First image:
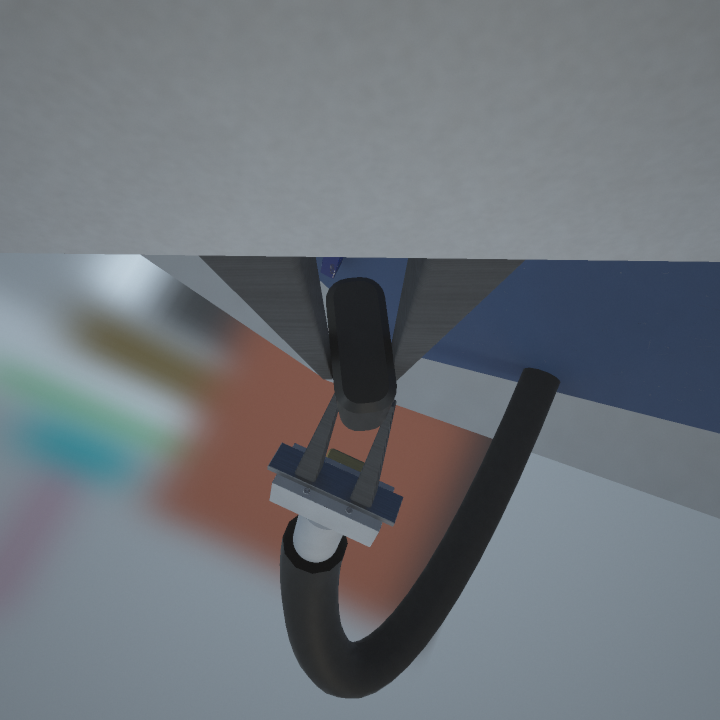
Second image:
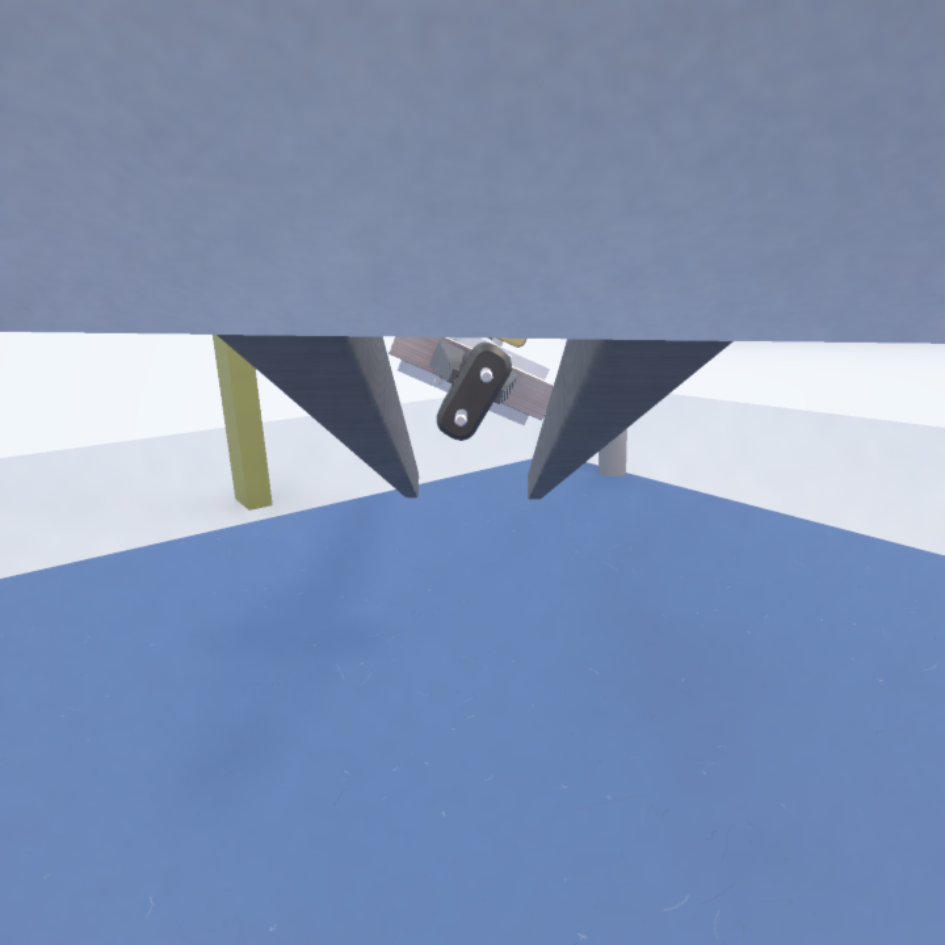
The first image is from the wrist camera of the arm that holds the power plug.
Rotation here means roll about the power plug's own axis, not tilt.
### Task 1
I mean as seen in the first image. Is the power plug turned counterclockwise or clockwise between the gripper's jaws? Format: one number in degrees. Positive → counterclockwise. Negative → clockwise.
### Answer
7
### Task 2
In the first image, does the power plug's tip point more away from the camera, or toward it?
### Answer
away
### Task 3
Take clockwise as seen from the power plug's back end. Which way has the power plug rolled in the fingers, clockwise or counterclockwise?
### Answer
counterclockwise
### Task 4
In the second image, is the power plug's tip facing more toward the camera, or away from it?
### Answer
toward
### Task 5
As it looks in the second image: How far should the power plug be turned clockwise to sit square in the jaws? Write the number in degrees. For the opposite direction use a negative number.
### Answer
-7
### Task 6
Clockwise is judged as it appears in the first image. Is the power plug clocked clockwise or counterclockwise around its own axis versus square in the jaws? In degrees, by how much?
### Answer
7° counterclockwise
